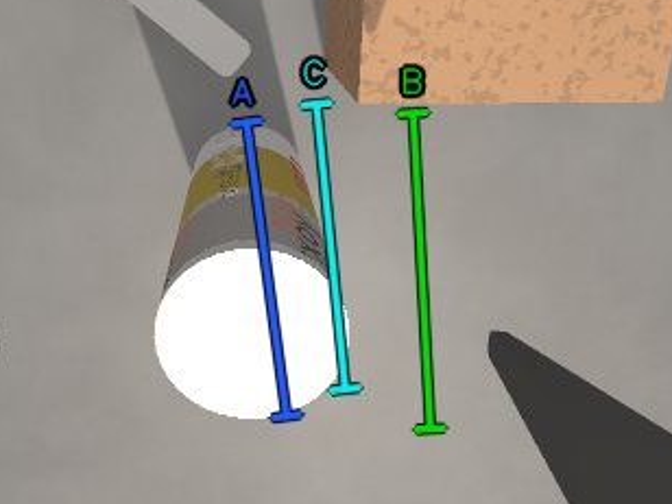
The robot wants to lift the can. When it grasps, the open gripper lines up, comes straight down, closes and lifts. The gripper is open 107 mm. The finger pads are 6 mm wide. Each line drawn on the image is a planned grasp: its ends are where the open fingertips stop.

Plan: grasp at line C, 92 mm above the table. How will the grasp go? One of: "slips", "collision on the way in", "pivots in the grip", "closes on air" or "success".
slips
